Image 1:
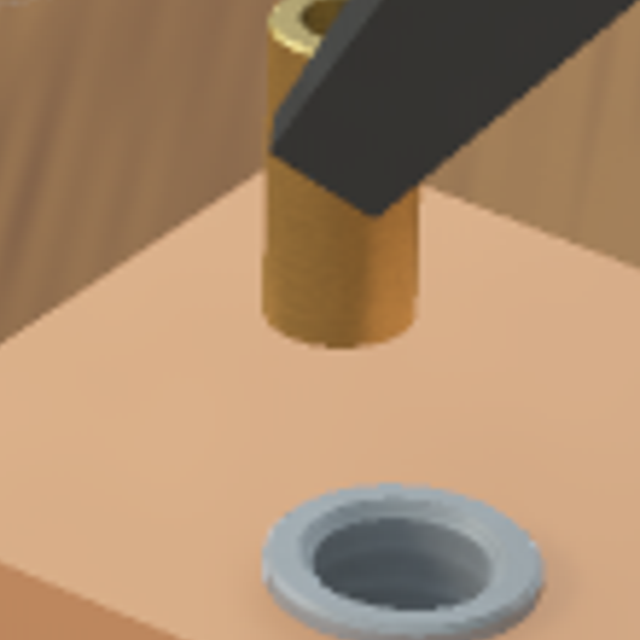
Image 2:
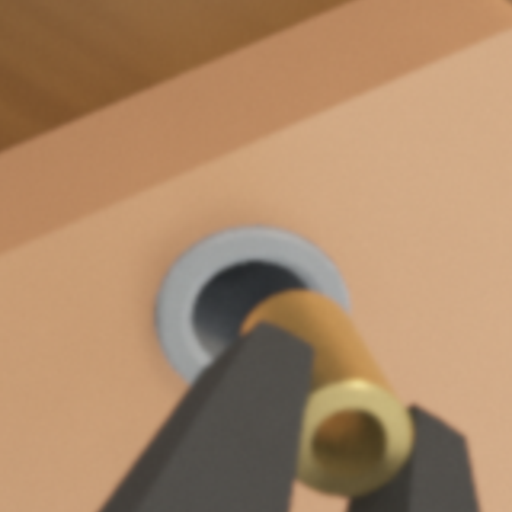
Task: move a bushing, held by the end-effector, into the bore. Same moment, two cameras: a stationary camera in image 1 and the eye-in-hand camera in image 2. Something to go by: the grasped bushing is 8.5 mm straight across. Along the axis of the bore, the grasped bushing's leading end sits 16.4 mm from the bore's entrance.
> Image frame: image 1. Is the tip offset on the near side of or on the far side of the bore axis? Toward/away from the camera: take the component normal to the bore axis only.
near side
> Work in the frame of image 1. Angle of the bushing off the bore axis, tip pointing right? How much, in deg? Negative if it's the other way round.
2
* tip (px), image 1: (339, 309)
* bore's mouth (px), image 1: (403, 554)
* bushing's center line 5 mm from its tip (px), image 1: (341, 229)
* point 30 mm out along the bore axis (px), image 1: (438, 82)
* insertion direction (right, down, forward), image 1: [-0.04, 0.84, 0.54]
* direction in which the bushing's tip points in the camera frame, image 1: [-0.01, 0.85, 0.53]
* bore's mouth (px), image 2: (256, 320)
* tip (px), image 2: (298, 344)
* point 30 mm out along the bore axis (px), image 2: (315, 483)
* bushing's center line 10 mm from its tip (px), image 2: (325, 396)
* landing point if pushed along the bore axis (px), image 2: (267, 266)
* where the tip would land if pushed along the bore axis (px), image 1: (321, 564)
